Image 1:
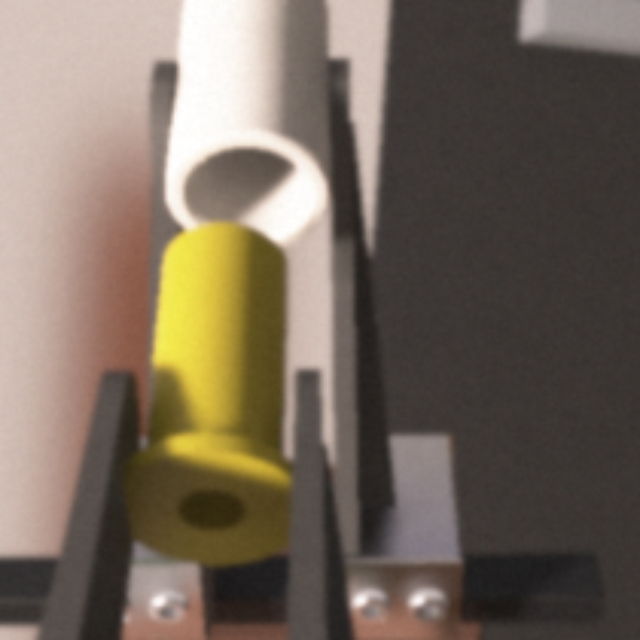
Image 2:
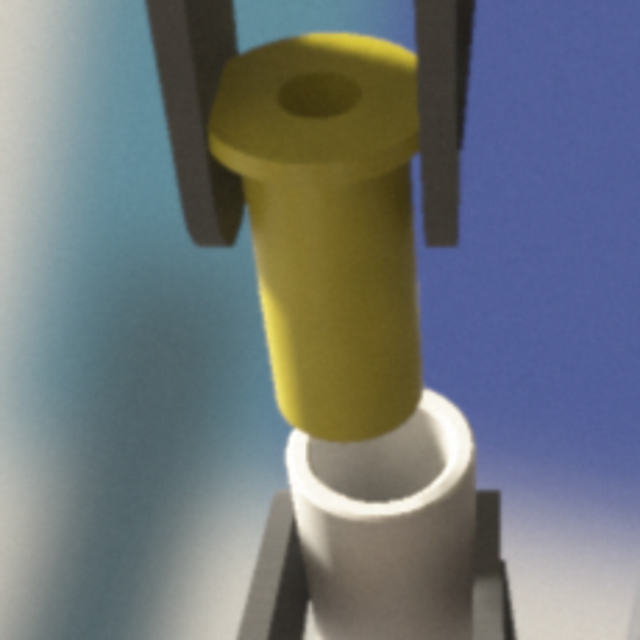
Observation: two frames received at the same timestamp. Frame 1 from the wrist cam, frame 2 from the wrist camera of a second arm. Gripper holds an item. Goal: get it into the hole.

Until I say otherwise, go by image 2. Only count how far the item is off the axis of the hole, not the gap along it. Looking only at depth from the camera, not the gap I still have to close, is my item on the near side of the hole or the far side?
It's on the near side.
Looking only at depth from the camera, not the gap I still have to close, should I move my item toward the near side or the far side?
Toward the far side.
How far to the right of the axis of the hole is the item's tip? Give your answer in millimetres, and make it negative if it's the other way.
-2.3
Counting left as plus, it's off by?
2.3 mm
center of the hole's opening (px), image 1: [248, 195]
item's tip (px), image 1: [226, 267]
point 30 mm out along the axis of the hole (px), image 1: [238, 407]
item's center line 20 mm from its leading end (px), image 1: [217, 413]
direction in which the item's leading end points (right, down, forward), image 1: [0.01, -0.71, 0.71]
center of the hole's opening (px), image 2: [381, 446]
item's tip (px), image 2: [350, 389]
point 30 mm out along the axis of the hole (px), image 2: [359, 196]
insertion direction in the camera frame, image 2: [0.00, 0.72, 0.69]
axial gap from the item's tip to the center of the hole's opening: 9.4 mm
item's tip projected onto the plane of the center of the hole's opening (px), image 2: [358, 458]
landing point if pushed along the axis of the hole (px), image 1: [230, 206]
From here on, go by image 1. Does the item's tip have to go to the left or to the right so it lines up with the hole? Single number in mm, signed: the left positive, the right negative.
-2.0
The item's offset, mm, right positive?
-2.0 mm
